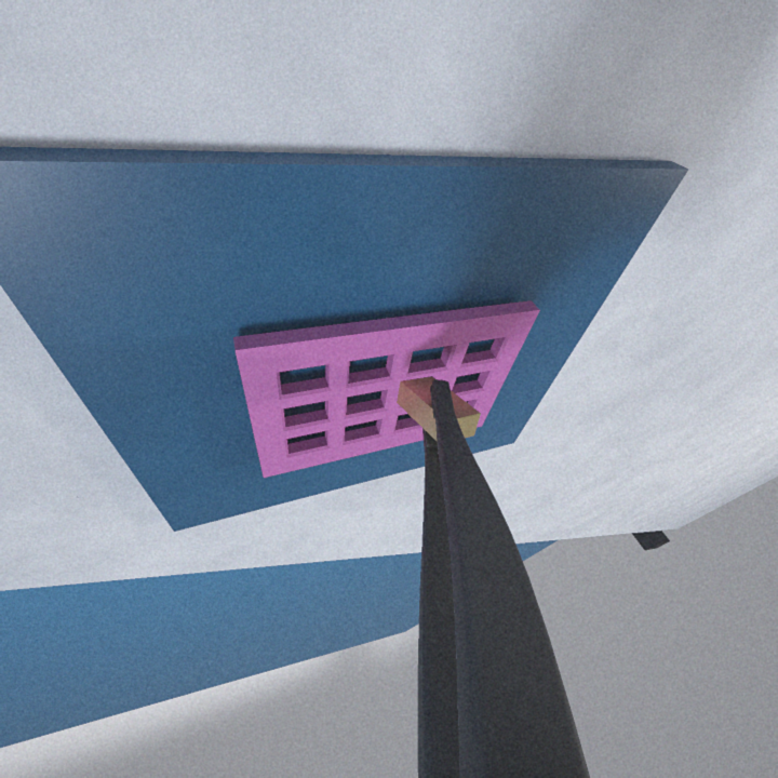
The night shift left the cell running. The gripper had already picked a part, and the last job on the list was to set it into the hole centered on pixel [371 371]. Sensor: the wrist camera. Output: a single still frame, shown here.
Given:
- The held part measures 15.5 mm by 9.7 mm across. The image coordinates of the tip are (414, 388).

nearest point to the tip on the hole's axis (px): (381, 392)
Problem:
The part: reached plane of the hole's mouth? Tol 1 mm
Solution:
no
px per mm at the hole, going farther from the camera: 1.6
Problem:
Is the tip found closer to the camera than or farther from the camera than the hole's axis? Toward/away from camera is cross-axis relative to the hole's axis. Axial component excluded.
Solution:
farther
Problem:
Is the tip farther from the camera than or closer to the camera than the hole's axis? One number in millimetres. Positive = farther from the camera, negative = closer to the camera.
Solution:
+7.0
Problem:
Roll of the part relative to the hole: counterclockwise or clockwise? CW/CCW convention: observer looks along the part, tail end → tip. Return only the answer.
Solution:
clockwise
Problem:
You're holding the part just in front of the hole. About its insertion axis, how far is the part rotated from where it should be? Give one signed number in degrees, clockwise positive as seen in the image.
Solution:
+9°
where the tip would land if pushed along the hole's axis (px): (403, 367)
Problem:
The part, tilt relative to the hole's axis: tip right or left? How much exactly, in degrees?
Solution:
15 degrees left
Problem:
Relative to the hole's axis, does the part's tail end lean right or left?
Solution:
right
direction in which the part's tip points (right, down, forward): [-0.51, -0.47, 0.72]
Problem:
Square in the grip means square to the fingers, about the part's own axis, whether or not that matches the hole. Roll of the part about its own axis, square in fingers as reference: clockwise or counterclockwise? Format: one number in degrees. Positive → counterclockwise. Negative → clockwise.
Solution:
-6
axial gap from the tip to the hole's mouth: 12.2 mm
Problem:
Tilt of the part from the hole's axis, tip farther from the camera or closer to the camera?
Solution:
farther
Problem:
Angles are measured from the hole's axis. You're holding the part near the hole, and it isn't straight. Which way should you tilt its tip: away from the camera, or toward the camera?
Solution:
toward
